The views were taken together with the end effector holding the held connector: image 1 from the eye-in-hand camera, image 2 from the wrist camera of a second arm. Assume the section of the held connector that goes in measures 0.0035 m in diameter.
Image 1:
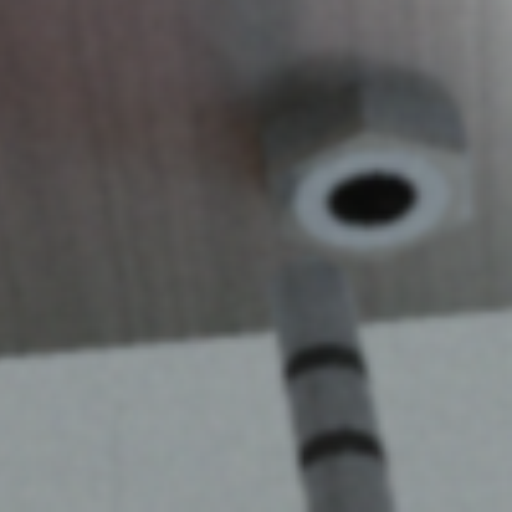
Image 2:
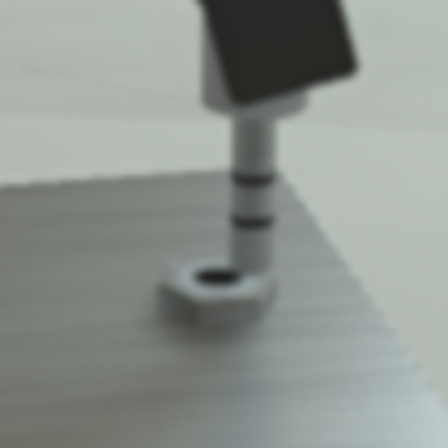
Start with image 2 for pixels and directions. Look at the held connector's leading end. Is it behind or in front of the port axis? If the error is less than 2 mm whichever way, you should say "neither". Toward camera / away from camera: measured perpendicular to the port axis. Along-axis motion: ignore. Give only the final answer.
In front

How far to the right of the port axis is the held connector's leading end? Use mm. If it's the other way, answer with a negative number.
2.6

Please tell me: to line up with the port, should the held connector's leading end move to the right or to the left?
Left
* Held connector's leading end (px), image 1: x=306, y=274
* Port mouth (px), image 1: x=371, y=198
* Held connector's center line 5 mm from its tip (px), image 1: x=327, y=387
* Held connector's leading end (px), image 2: x=250, y=270
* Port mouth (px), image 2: x=217, y=277
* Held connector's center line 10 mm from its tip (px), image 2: x=253, y=151
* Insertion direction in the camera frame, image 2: [0.07, 0.87, 0.48]
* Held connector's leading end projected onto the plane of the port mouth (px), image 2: x=249, y=293
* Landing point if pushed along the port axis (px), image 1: x=298, y=232

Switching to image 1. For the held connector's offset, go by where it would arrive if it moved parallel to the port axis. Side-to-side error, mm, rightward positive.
-3.4 mm
